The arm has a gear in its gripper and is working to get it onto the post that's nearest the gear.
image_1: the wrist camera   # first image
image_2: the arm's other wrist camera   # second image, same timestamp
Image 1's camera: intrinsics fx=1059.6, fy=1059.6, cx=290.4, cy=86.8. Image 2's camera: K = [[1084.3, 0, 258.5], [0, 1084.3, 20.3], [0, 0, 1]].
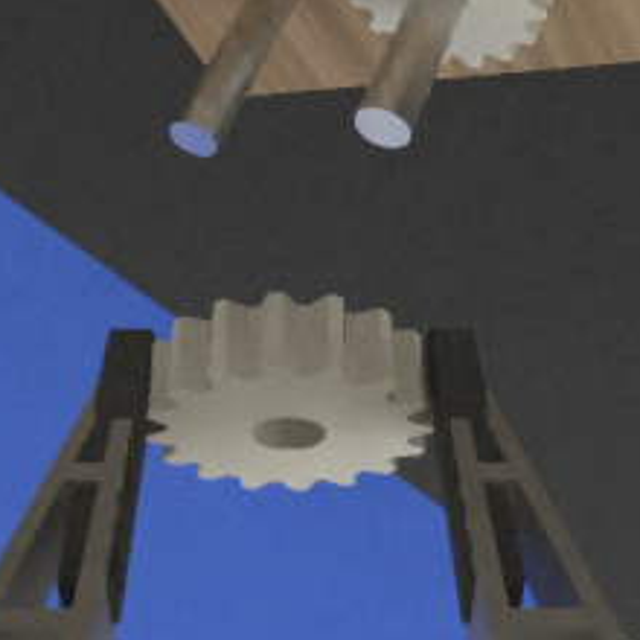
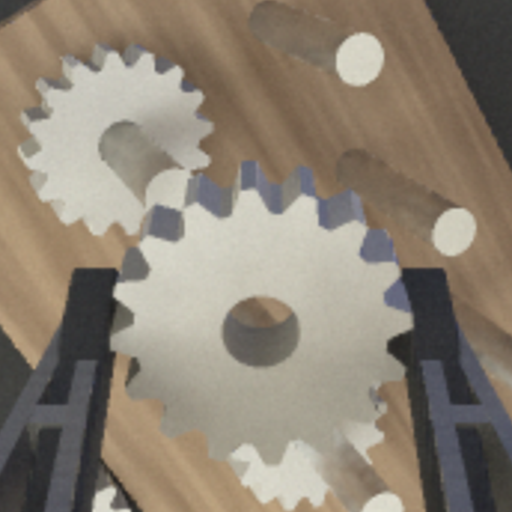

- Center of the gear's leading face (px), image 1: [289, 364]
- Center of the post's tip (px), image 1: [382, 128]
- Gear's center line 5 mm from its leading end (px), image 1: [289, 400]
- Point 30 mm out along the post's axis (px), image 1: [312, 289]
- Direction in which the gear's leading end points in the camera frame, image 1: [0.00, -0.74, 0.67]
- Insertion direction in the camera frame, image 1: [0.37, -0.72, 0.59]
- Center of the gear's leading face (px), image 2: [260, 294]
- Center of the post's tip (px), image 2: [172, 195]
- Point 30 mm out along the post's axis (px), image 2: [237, 262]
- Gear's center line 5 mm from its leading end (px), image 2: [260, 313]
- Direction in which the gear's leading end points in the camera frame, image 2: [0.00, -0.22, 0.98]
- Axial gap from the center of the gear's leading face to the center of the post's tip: 41.3 mm
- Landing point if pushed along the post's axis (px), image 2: [166, 195]
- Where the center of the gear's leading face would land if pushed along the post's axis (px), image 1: [388, 131]

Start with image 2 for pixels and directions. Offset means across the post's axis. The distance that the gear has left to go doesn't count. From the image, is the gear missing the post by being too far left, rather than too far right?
Yes

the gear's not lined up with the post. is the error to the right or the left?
to the left

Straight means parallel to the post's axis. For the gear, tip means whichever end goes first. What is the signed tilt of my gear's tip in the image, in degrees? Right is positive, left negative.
22°
